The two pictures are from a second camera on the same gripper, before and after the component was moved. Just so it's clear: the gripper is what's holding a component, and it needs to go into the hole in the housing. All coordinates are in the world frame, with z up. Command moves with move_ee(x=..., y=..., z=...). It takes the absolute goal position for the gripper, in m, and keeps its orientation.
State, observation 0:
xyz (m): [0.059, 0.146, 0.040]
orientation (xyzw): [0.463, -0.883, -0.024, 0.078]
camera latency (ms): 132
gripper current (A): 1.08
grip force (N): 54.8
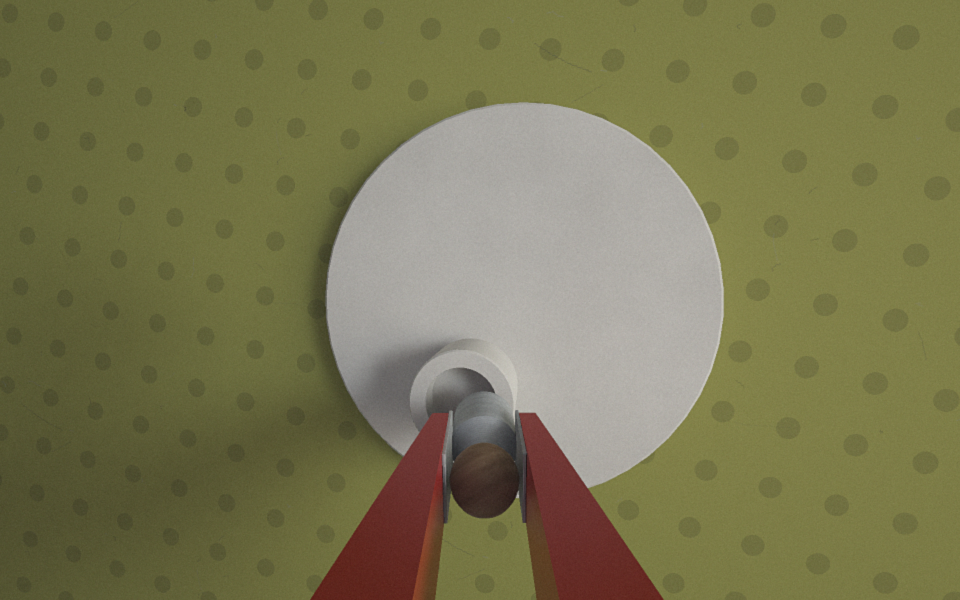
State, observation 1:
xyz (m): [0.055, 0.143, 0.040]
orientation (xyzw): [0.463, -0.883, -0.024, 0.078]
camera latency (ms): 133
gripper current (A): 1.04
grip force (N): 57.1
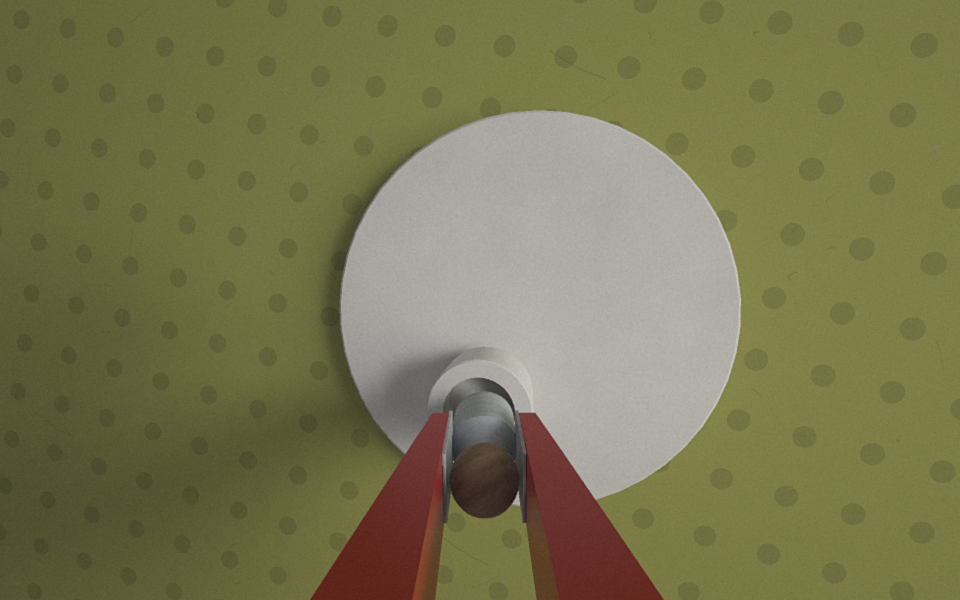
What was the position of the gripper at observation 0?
[0.059, 0.146, 0.040]
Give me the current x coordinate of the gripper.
0.055
